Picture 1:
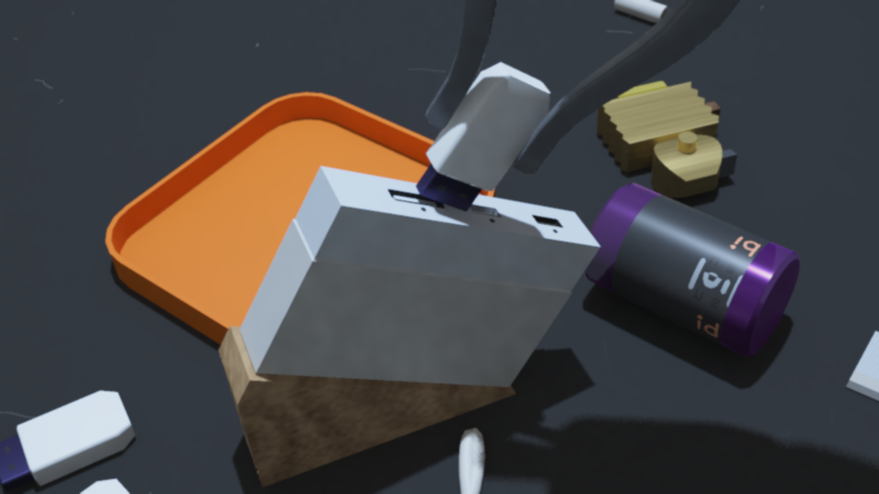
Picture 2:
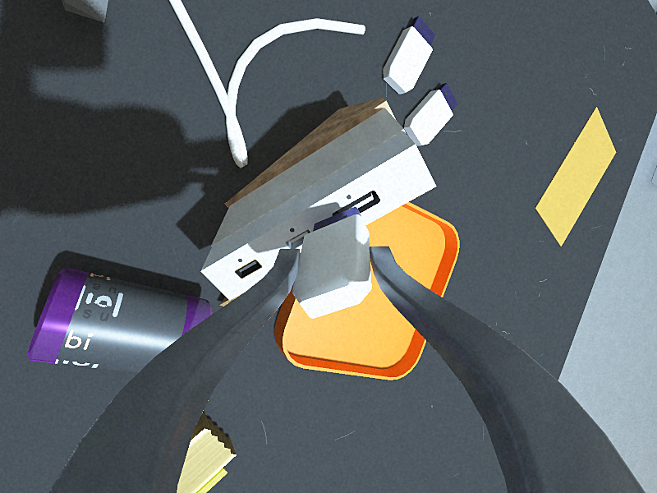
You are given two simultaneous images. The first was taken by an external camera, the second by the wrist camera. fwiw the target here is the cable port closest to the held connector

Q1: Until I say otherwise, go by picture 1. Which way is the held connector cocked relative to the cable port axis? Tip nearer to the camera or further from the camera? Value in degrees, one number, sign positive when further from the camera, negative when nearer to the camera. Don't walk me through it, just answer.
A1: -5

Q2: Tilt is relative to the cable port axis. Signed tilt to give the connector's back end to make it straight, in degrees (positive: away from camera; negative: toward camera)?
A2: -5°

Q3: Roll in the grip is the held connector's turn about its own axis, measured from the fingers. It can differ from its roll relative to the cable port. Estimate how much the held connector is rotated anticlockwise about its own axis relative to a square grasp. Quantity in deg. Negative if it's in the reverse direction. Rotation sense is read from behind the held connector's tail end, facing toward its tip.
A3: 26
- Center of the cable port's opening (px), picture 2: (356, 207)
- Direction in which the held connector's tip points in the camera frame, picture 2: [0.06, -0.57, 0.82]
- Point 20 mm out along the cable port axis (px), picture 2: (361, 229)
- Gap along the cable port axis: 1 mm

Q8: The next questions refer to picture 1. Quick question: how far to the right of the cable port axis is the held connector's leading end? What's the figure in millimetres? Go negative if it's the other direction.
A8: 8

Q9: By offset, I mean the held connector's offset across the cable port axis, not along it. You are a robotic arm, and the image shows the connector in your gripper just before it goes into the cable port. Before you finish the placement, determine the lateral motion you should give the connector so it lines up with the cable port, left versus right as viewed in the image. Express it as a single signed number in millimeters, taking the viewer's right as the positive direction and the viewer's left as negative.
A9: -8 mm
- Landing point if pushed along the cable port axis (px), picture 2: (337, 219)
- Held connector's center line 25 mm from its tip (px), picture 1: (480, 142)
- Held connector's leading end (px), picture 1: (441, 199)
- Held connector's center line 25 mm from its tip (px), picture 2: (334, 253)
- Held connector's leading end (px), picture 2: (337, 220)

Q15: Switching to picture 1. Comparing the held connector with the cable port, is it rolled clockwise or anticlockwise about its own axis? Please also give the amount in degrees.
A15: 4 deg clockwise

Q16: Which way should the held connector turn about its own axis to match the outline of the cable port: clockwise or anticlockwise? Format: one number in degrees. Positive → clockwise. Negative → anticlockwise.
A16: -4
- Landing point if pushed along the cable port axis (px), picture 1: (439, 202)

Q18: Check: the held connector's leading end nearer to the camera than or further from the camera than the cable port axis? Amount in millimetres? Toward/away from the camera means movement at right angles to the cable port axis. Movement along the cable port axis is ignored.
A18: 6 mm further

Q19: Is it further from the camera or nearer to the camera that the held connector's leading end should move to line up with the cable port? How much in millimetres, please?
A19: 6 mm nearer

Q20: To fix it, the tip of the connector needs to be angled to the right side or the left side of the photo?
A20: It needs to be angled to the right side.
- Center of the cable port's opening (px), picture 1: (416, 198)

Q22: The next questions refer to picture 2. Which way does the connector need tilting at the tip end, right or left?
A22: Left
